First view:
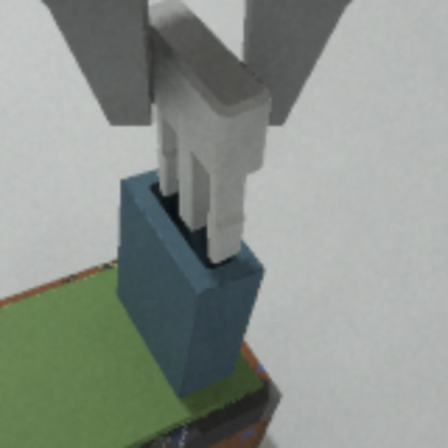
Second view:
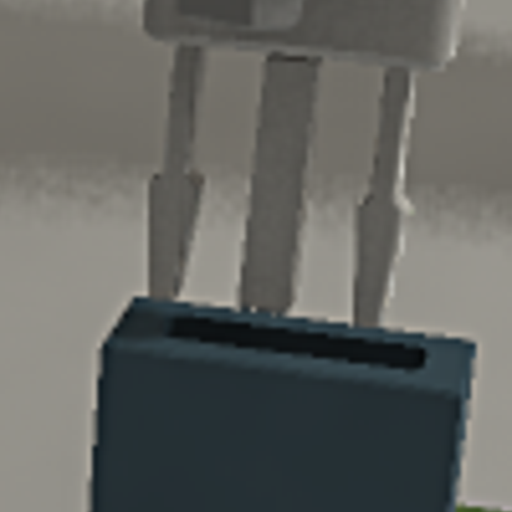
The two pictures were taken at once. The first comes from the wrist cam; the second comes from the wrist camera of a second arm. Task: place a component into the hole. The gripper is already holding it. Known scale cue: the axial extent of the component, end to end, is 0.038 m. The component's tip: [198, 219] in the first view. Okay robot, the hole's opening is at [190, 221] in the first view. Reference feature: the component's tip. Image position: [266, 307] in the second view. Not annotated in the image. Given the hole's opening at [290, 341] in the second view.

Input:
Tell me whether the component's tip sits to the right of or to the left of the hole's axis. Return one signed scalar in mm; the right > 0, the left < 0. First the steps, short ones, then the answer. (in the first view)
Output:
Tip at [198, 219], hole at [190, 221]
Gap along the axis ≈ 3.0 mm
Pushed straight in, it lands at [196, 229]
Its miss has a component of 7.7 px to the right
Scale that way ≈ 5.2 px/mm
Offset = 7.7 / 5.2 = 1.5 mm
So: +1.5
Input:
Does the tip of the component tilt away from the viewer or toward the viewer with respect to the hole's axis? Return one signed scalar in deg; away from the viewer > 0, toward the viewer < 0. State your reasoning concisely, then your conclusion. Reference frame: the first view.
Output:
Tip at [198, 219]
30 mm back along its center line: [199, 92]
If it were straight, that would be at [221, 85]
The difference has a component of 8.9 px toward the viewer
At about 3.98 px/mm, that's 8.9 / 3.98 = 2.2 mm
Its top leans asin(2.2 / 30) = 4° that way, so its tip points away from the viewer
So: +4
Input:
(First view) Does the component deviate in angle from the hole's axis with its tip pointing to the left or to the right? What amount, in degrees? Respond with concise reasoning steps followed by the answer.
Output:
Tip at [198, 219]
30 mm back along its center line: [199, 92]
If it were straight, that would be at [221, 85]
The difference has a component of 21.0 px to the left
At about 6.59 px/mm, that's 21.0 / 6.59 = 3.2 mm
Its top leans asin(3.2 / 30) = 6° that way, so its tip points to the right
So: 6° right
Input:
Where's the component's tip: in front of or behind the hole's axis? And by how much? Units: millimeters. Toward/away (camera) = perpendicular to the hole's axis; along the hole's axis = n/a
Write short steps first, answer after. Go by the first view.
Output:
The first view: tip at [198, 219], hole at [190, 221]
The second view: tip at [266, 307], hole at [290, 341]
Let g be the gap along the axis, d the offset away from the first view's camera, and s the offset to the right in the first view
s ≈ 1.5 mm
In the first view it looks 0.6 mm out along the axis: 0.68 g + 0.73 d - 0.01 s = 0.6
In the second view it looks 2.9 mm out along the axis: 0.94 g - 0.23 d - 0.25 s = 2.9
Solving: g = 3.0 mm, d = -2.0 mm
So: 2.0 mm in front
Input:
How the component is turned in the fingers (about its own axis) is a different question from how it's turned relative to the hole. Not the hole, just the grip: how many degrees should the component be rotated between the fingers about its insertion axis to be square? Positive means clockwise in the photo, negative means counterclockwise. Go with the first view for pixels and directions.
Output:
30°
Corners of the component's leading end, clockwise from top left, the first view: [159, 189], [184, 178], [240, 251], [214, 264]
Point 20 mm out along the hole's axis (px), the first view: [203, 141]
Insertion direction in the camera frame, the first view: [-0.11, 0.62, 0.78]
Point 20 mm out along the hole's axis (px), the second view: [312, 128]
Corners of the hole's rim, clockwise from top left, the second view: [166, 312], [429, 347], [421, 372], [152, 335]
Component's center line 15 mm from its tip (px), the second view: [285, 143]
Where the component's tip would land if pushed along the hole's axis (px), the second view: [263, 337]
